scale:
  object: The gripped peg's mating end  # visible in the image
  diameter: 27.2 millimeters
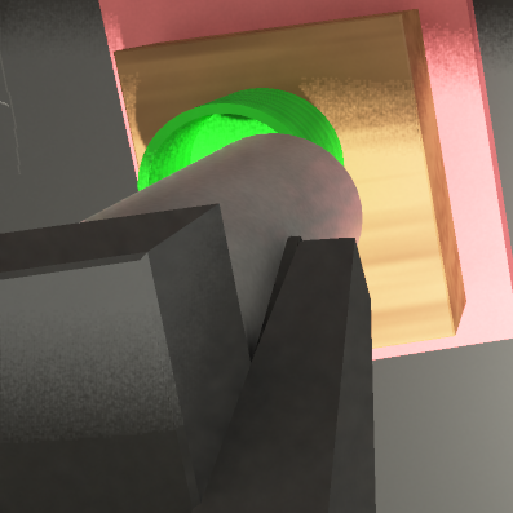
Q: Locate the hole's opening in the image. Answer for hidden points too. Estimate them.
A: [227, 188]

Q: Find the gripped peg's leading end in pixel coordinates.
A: [279, 213]

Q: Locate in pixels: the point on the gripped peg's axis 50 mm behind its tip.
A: [149, 323]

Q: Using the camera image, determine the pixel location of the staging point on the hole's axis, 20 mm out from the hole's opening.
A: [185, 215]

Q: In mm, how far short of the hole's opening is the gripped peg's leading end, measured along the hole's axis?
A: 24.3 mm

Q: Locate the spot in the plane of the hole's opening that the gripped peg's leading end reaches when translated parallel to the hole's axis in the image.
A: [317, 181]

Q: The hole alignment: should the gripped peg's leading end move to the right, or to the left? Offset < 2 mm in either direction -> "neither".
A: left

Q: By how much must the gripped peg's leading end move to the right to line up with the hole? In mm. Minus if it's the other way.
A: -16.3

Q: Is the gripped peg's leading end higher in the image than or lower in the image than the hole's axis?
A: higher

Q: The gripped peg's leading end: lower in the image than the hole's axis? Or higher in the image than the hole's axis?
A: higher

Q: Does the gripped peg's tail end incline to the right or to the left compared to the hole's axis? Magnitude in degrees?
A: 0°
